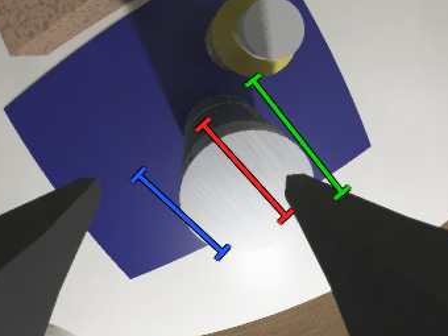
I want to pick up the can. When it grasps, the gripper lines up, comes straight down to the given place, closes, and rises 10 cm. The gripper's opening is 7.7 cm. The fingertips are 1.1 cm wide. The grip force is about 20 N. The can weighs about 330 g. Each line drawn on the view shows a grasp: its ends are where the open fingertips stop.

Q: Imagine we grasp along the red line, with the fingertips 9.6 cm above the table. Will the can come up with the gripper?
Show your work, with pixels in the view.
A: Open fingertips: (203, 124) and (286, 216)
Way in: clear.
The fingers overlap it by 2.6 cm from their tips.
Width at the pads: 6.5 cm
Once gripped, the pads press on it head-on.
Weight: about 330 g
Center of mass: (232, 155), 0.3 cm horizontally from the middle of where it's gripped
The pads can hold that.
Answer: Yes
